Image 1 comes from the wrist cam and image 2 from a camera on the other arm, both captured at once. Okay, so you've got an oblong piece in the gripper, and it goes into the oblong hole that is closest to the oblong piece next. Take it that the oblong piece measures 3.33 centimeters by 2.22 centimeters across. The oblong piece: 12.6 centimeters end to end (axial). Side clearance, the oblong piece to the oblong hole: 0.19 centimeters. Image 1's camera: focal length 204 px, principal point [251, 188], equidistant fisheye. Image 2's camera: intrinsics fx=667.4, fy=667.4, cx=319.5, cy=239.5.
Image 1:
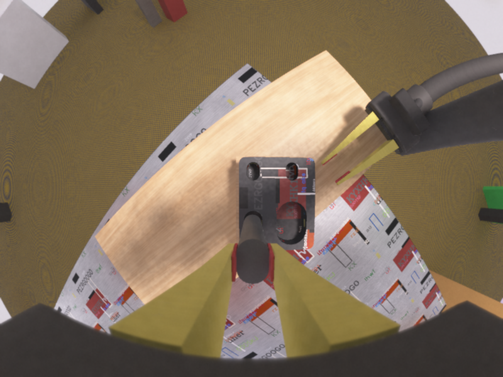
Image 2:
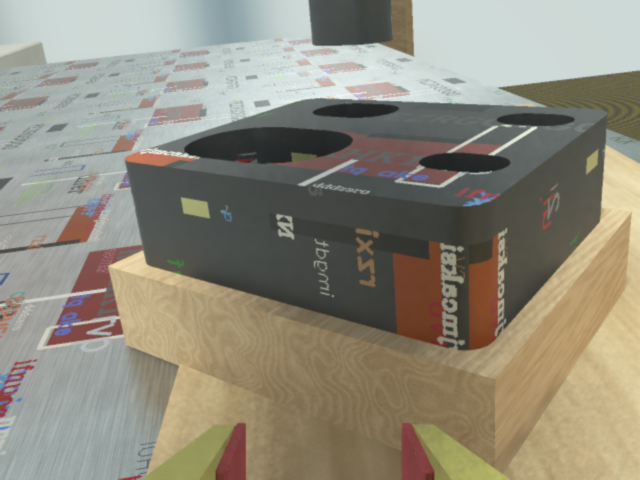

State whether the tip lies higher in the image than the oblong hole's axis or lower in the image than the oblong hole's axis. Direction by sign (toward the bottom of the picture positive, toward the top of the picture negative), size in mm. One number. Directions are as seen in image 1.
0

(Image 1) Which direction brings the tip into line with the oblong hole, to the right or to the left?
right

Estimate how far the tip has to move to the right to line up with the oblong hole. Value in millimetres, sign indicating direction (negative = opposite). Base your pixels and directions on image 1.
1

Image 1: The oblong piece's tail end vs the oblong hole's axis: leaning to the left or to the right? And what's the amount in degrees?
0°

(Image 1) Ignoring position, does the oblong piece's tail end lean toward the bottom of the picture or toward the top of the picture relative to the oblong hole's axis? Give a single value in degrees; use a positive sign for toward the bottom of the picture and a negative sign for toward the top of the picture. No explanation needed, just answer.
0
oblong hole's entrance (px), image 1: [253, 223]
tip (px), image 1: [252, 227]
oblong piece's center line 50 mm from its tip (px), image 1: [252, 236]
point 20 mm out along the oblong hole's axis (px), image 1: [253, 226]
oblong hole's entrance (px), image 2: [355, 110]
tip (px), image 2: [352, 41]
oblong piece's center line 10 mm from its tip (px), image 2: [350, 15]
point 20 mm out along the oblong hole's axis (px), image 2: [351, 59]
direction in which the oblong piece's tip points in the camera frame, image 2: [0.09, 0.92, 0.37]
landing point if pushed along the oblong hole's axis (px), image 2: [356, 109]
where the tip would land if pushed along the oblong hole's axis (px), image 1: [252, 223]

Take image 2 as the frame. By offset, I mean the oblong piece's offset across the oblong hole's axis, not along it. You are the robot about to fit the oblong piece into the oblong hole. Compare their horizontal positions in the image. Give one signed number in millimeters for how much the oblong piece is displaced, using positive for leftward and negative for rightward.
-1 mm

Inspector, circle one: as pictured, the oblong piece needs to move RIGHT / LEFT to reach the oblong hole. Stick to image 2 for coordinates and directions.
Left

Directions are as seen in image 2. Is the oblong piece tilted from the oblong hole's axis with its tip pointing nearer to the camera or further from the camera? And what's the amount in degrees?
0°
